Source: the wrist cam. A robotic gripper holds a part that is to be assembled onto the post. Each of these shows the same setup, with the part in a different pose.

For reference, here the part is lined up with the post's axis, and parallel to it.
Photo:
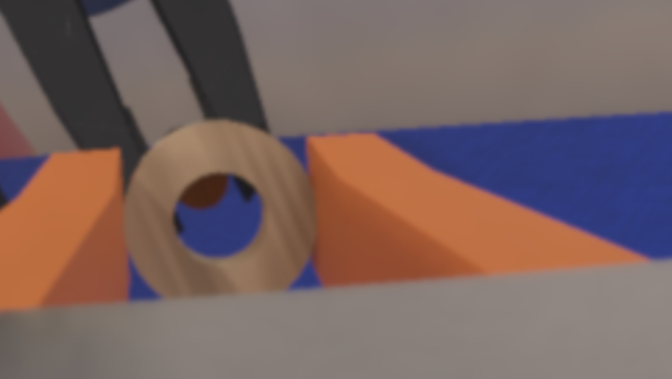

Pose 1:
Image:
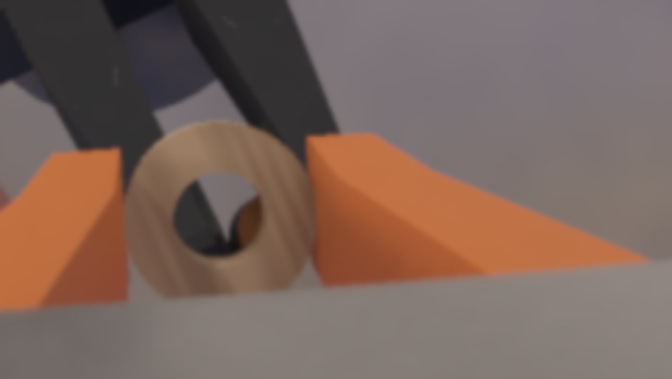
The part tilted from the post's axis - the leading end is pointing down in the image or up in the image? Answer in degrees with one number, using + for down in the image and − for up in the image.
-10.0
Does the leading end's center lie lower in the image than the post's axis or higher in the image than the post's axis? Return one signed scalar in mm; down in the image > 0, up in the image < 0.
-1.0
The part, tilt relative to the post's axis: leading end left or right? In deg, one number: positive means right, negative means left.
-3.9
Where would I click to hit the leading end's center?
(217, 213)

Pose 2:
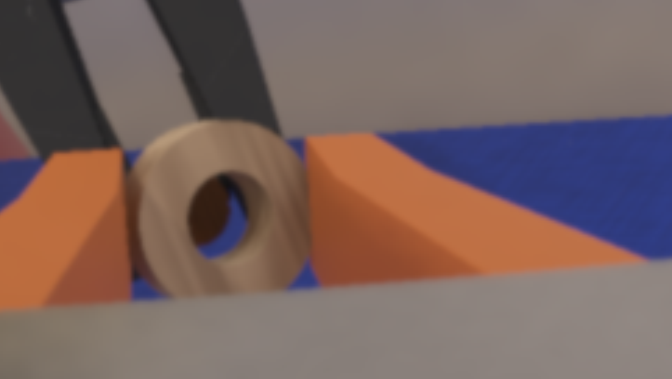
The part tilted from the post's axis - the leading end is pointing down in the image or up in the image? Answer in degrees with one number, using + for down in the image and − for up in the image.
1.8
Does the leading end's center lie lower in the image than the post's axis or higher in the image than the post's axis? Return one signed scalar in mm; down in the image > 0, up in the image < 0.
0.1
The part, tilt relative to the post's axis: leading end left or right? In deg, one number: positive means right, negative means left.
-20.2
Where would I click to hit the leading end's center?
(206, 214)

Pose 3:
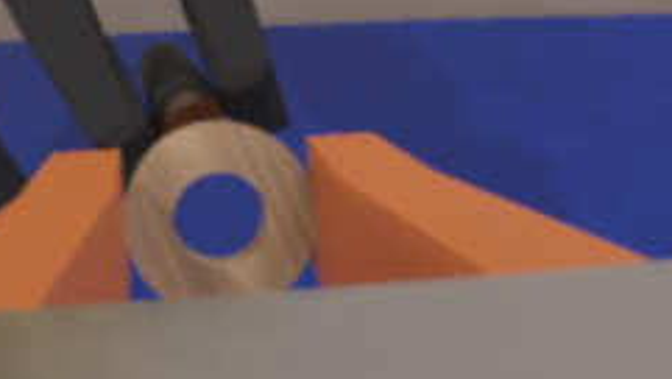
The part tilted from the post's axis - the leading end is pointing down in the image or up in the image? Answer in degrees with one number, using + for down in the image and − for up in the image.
6.1
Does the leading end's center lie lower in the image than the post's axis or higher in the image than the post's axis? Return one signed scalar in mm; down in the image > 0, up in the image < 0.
6.7
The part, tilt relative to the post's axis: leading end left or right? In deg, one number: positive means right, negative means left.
1.8
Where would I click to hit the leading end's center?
(217, 213)

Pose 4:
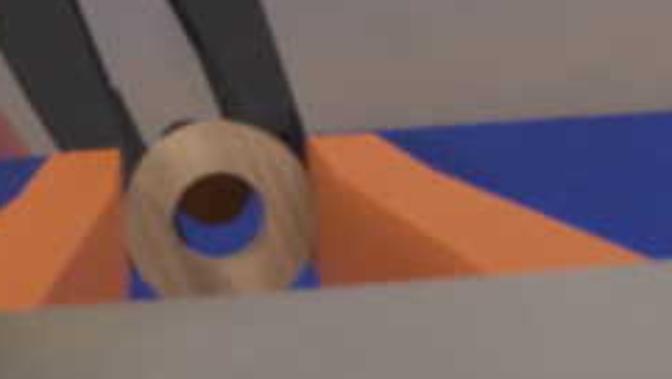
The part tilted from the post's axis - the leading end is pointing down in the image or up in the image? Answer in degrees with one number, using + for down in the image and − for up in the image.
0.0
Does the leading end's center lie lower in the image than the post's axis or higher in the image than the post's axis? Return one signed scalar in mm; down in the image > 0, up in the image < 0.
3.3
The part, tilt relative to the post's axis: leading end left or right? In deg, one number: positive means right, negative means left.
0.0
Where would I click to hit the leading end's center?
(217, 213)
